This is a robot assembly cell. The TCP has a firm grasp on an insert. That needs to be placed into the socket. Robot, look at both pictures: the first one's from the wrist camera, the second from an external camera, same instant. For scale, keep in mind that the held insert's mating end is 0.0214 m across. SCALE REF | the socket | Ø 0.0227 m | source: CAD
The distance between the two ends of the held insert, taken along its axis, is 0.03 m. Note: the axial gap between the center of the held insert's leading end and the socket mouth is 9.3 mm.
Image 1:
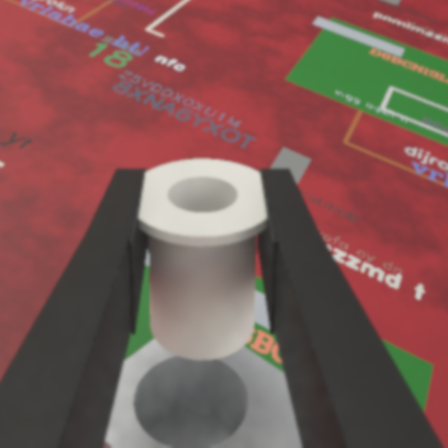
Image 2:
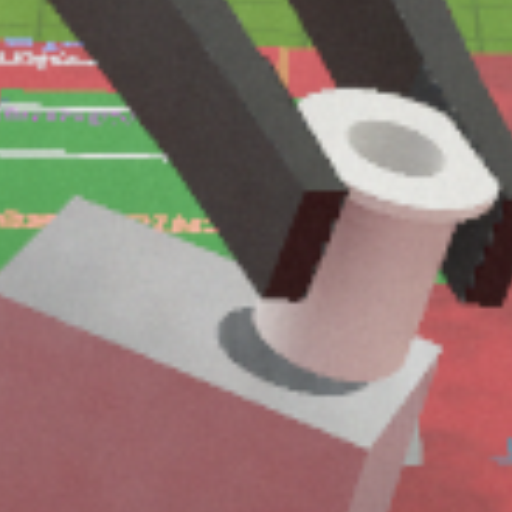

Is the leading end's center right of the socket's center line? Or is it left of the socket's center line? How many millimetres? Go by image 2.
right, 3.9 mm
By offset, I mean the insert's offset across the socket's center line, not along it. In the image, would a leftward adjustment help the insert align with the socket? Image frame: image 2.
Yes
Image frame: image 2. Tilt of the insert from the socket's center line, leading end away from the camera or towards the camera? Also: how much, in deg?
away, 2 degrees
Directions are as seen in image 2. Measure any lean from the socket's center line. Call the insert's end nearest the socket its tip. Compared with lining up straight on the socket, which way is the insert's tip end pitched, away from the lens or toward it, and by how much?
Away from the lens, 2°
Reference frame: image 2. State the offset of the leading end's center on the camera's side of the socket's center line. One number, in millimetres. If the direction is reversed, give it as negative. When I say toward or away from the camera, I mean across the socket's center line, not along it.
10.2
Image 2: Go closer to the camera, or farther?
Farther.
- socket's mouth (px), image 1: (190, 398)
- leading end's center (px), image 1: (202, 321)
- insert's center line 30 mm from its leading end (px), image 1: (202, 194)
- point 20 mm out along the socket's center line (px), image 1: (190, 317)
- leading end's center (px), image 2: (330, 335)
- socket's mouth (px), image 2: (295, 350)
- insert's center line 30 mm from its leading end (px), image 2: (396, 148)
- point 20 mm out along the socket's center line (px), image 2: (334, 226)
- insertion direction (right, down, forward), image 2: [-0.26, 0.85, 0.46]
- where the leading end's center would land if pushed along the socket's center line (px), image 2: (311, 393)
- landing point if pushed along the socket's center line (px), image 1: (202, 356)
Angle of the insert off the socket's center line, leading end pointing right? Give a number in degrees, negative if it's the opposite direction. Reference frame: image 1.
0
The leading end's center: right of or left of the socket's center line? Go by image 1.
right
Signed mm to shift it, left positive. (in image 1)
2.4 mm
